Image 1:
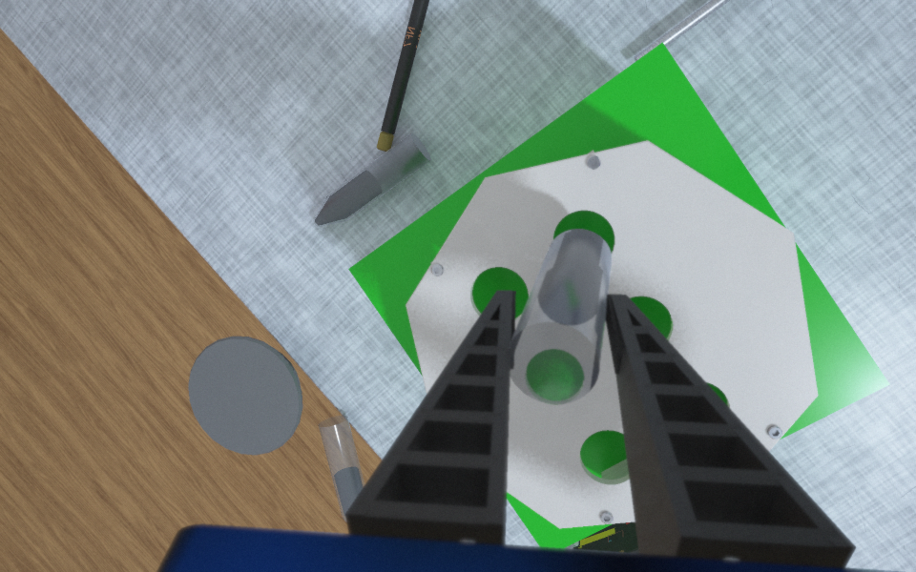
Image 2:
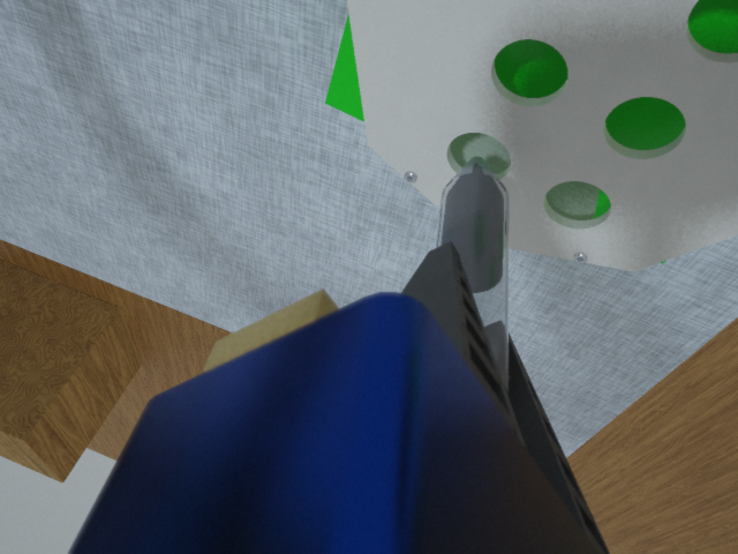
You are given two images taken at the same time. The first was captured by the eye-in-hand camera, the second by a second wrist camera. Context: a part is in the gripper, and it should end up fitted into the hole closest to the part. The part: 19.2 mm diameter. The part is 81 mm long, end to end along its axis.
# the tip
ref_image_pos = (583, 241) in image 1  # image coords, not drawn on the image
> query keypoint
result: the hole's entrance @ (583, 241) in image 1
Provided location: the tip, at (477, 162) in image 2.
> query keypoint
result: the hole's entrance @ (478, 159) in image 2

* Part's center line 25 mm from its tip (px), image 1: (576, 268)
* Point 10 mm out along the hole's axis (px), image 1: (583, 244)
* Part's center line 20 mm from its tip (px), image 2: (474, 206)
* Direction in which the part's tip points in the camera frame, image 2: [0.15, -0.73, 0.66]
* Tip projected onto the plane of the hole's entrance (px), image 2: (478, 159)
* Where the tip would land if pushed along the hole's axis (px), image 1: (583, 241)
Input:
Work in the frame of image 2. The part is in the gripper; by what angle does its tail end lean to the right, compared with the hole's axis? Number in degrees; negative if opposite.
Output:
10
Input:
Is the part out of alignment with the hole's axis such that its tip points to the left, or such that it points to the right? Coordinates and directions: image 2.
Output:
Left
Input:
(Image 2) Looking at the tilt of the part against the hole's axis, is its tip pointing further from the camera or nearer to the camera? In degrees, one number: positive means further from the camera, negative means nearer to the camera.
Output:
7
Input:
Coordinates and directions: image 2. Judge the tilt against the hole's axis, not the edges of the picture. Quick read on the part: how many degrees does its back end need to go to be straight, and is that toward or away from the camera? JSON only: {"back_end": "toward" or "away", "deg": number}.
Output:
{"back_end": "away", "deg": 7}
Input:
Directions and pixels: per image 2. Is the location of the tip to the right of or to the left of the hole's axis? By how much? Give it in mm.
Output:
0.1 mm right
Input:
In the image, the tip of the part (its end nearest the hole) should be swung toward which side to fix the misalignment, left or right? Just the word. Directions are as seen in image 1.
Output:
left
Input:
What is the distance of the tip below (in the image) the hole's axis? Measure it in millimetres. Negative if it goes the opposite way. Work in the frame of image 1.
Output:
0.1
